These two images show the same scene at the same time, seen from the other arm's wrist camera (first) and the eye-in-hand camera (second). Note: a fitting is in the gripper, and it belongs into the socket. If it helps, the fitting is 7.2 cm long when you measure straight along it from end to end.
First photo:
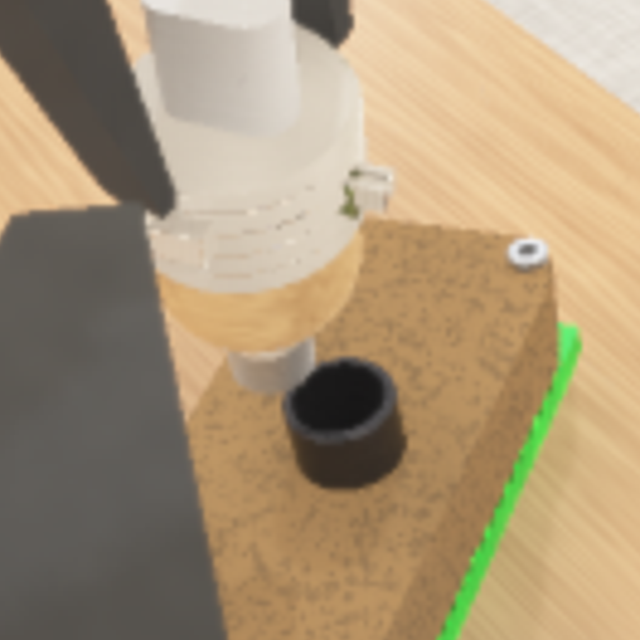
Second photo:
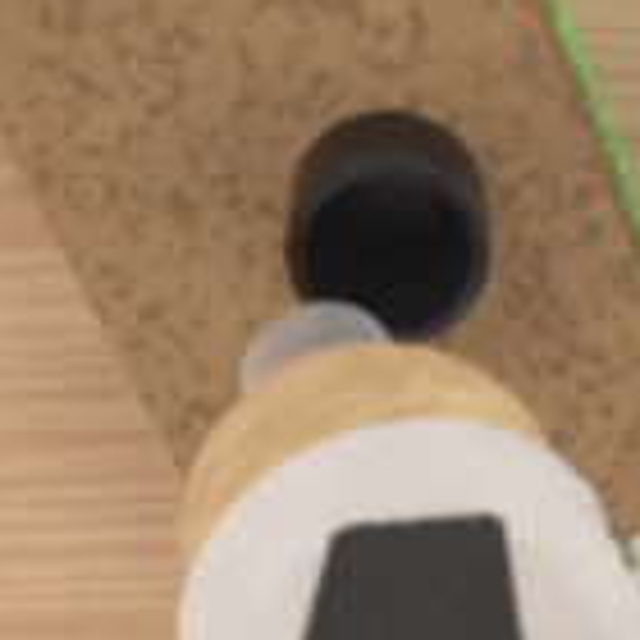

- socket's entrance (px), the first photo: (338,396)
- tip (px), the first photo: (272,360)
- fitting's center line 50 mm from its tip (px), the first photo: (234,127)
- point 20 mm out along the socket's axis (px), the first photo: (315,302)
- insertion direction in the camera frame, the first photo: [0.25, 0.66, 0.71]
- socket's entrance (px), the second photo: (387,256)
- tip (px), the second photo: (318,368)
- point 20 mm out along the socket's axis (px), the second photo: (386,356)
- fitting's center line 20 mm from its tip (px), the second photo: (361,491)
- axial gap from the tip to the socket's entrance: 9.6 mm
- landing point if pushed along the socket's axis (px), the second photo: (321,320)
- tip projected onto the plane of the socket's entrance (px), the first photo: (284,404)
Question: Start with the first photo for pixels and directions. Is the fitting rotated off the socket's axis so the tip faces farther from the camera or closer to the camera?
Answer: farther
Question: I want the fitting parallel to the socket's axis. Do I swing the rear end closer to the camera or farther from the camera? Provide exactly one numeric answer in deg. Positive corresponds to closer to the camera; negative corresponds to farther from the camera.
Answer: -11
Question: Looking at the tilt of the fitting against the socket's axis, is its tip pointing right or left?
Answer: left
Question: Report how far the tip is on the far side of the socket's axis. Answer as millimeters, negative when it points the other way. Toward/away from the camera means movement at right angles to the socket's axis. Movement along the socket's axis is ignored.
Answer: 1.5
